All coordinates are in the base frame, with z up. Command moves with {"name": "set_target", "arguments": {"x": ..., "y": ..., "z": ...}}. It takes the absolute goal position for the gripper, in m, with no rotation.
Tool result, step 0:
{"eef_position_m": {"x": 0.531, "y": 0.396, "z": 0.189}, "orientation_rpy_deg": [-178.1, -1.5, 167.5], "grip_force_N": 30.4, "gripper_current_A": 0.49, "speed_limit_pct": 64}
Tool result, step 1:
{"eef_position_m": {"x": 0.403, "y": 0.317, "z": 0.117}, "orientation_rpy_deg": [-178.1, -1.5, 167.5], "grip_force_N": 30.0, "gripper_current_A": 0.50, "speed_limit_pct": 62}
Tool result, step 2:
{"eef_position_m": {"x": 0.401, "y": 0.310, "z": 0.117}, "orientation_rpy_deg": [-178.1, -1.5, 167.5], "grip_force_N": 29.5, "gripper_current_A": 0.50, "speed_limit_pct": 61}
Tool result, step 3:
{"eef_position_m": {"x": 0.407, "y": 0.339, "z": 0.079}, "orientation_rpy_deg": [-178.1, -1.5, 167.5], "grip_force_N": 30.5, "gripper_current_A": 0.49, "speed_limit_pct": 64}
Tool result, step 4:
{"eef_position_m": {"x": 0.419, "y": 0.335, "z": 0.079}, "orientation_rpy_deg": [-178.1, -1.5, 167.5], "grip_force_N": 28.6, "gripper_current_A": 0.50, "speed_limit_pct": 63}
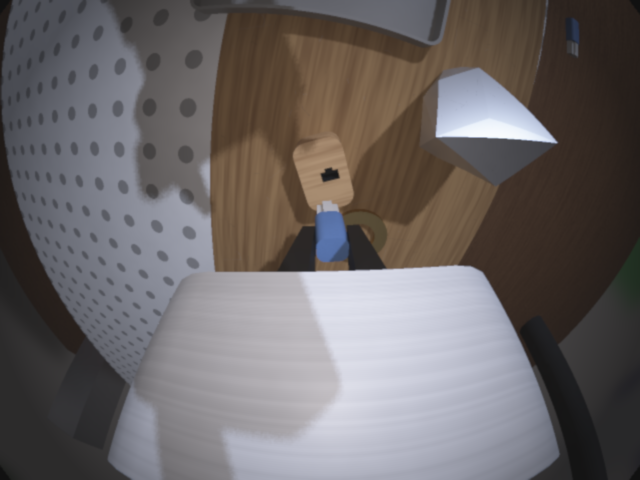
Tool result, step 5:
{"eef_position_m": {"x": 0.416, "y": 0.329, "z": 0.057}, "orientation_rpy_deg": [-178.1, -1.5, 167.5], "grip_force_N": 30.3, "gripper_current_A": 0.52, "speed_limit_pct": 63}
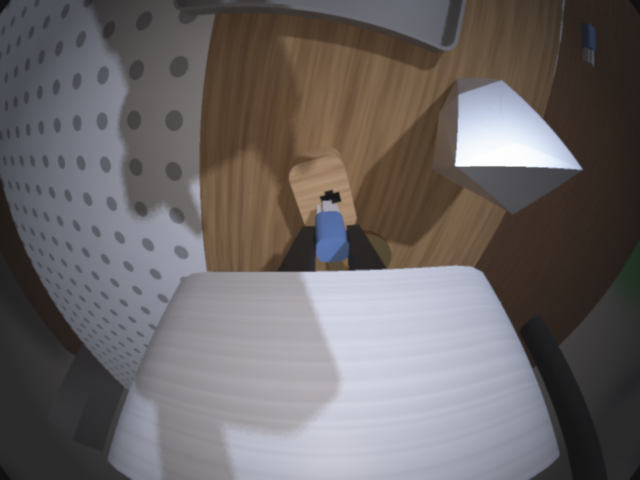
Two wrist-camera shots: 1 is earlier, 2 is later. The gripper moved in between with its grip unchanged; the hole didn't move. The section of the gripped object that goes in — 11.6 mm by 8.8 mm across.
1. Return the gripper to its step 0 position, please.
{"name": "set_target", "arguments": {"x": 0.531, "y": 0.396, "z": 0.189}}
